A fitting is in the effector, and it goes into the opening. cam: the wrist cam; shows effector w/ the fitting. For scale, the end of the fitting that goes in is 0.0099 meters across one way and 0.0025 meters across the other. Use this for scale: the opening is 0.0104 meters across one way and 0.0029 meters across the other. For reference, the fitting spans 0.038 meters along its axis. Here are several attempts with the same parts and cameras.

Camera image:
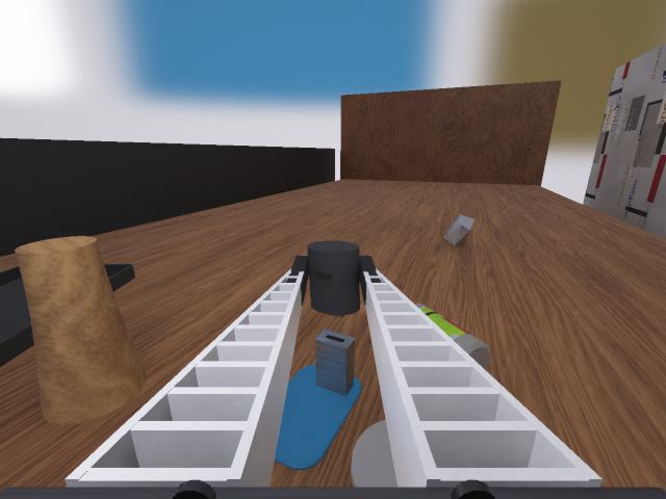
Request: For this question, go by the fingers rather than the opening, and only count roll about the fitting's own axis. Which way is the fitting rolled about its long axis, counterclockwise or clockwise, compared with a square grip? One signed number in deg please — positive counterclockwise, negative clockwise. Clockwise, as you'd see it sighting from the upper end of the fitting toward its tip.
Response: -27
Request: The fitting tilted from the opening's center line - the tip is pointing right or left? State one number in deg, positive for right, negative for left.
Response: 2
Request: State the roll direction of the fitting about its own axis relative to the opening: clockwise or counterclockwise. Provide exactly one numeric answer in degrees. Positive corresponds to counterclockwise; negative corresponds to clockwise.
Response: 1
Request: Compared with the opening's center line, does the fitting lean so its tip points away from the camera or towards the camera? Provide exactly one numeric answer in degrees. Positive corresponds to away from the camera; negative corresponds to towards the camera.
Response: -1
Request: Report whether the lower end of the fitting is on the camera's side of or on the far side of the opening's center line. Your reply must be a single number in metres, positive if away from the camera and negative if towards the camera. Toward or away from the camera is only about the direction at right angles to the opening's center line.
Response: 0.0057

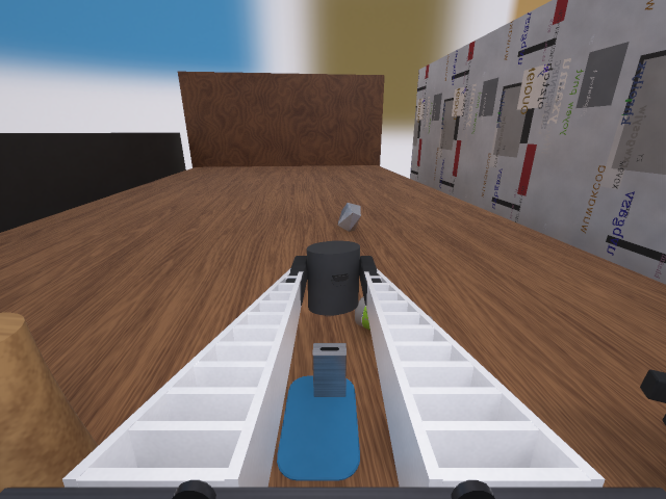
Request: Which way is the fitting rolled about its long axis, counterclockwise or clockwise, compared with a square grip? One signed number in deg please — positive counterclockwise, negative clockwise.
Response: 18
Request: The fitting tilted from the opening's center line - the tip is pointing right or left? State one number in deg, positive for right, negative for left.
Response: 0
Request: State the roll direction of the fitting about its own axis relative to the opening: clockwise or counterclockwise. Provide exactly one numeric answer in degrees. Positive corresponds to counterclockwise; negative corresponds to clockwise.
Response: 18
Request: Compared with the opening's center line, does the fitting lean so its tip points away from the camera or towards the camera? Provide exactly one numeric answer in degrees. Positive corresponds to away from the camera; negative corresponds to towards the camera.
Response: -1
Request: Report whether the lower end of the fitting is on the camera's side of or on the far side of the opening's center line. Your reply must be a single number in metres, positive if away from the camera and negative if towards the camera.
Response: 0.0019

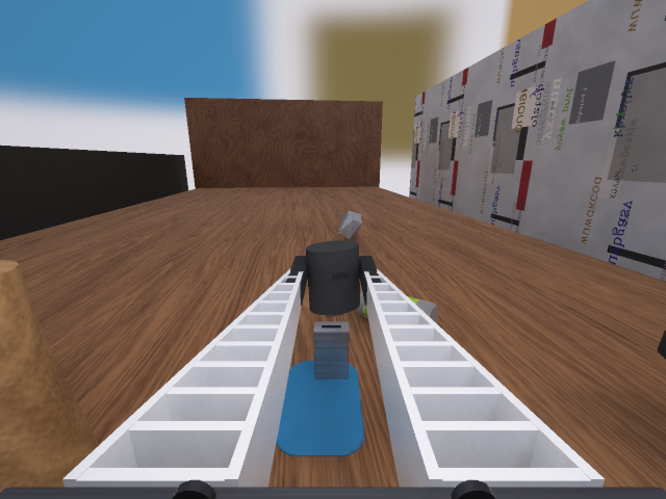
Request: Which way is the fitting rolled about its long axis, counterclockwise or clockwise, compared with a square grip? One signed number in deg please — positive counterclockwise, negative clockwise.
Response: 19
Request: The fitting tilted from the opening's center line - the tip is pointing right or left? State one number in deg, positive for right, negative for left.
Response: 2
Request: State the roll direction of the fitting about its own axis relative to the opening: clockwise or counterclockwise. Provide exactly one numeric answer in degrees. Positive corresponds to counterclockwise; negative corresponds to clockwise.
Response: 19
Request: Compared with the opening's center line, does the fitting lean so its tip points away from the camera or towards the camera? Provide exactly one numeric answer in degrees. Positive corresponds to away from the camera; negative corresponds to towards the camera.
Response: 0
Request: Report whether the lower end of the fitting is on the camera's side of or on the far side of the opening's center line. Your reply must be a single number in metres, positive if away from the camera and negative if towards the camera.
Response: 0.0006

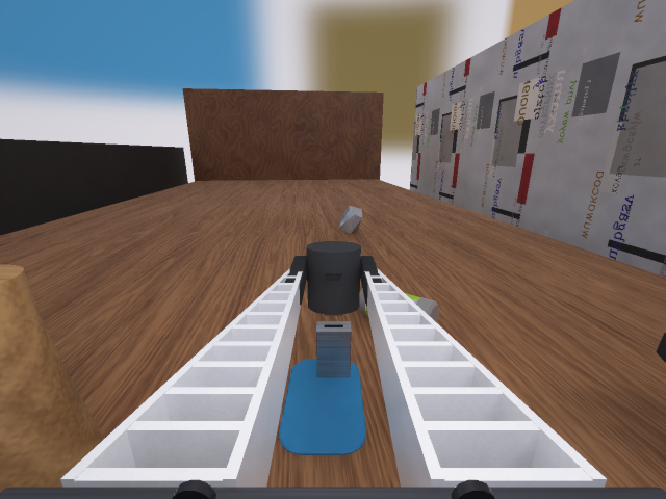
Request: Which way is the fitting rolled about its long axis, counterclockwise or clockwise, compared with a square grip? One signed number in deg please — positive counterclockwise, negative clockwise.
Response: 0
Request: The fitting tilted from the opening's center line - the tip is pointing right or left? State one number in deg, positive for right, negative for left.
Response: 0
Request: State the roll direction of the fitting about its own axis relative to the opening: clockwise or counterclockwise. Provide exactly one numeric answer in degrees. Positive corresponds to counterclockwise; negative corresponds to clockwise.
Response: 0
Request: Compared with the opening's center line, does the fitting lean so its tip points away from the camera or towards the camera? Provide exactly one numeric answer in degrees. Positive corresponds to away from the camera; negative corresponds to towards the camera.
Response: 0
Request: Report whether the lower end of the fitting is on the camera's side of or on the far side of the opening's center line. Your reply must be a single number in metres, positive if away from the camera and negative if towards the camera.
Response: 0.0000

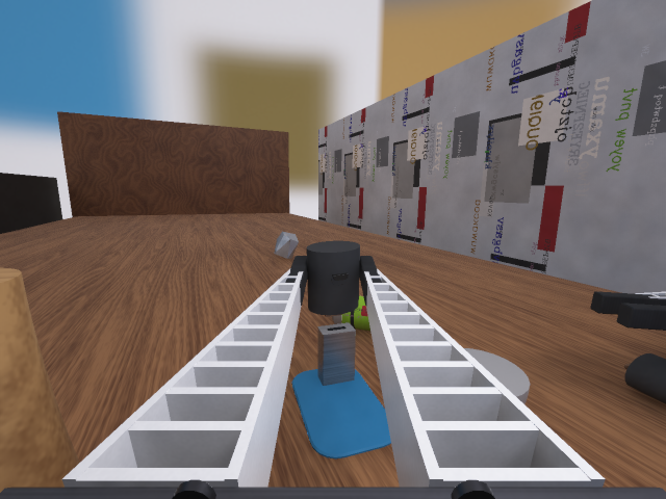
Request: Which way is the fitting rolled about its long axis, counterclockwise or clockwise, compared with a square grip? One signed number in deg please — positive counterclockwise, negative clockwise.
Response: 17
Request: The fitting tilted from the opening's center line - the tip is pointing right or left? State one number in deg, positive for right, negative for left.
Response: 1
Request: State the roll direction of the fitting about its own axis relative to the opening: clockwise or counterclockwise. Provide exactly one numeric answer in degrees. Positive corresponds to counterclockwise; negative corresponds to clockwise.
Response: -1
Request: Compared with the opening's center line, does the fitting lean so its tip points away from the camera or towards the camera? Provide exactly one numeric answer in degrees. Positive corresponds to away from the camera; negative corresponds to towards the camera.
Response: 7
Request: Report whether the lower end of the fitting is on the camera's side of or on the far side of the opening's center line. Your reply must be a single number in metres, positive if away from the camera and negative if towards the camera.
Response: -0.0005

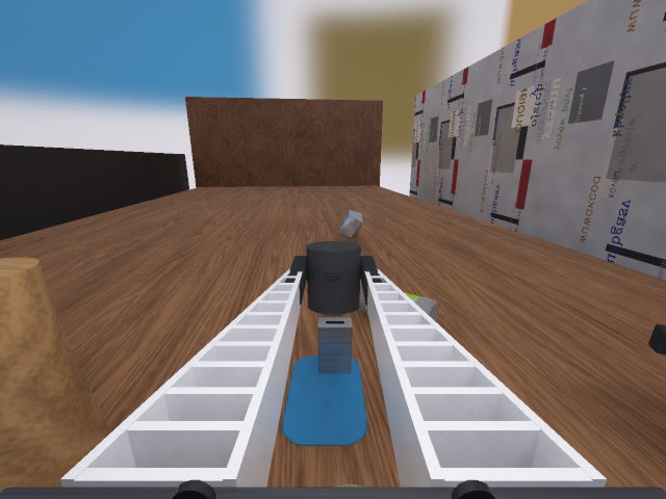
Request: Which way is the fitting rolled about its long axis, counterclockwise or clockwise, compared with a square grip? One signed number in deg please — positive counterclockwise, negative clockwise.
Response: 0
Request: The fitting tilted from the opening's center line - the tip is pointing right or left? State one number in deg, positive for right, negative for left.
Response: 0
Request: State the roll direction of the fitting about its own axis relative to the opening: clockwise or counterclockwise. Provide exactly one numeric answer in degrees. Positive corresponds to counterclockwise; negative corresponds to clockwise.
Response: 0
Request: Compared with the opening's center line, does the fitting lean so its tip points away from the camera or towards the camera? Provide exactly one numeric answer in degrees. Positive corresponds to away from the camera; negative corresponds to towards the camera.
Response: 0
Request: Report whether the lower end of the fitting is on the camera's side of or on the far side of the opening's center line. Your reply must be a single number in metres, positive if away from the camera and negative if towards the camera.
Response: -0.0047

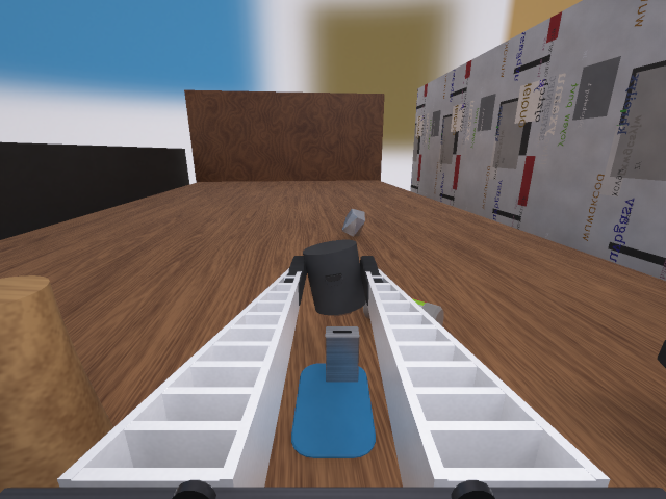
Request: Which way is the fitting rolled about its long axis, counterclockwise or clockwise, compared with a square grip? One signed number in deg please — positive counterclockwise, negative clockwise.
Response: 0
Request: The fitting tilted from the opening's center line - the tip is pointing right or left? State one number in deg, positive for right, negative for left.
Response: 10
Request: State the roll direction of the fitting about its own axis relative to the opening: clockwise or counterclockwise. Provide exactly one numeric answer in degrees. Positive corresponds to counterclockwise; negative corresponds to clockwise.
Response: 0
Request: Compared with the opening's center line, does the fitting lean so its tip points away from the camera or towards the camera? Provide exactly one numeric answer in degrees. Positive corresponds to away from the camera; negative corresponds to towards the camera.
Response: 1
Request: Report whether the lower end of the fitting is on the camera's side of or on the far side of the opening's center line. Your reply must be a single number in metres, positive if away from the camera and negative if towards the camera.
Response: -0.0024

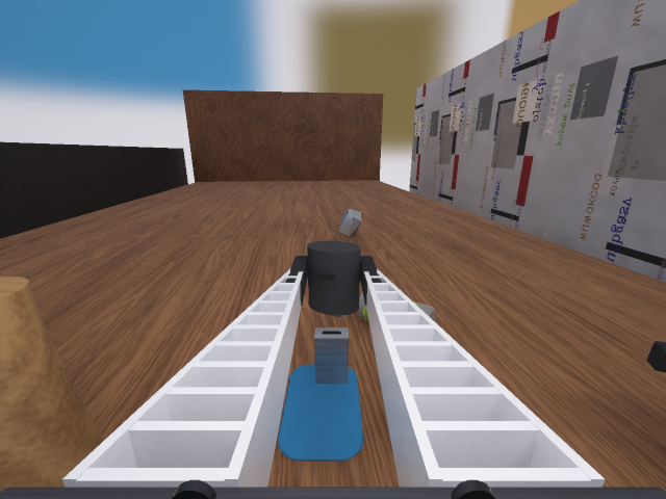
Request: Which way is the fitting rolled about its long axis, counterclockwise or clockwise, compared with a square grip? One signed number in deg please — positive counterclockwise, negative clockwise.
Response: -18
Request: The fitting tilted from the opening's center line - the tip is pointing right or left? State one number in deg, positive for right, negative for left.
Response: 0
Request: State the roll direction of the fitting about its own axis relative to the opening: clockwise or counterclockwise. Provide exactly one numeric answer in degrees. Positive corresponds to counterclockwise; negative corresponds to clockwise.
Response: -18
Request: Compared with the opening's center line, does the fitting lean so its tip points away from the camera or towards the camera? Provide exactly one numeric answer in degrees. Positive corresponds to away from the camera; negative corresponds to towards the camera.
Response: 0
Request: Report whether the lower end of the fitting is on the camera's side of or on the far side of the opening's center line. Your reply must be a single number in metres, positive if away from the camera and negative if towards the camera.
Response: -0.0013
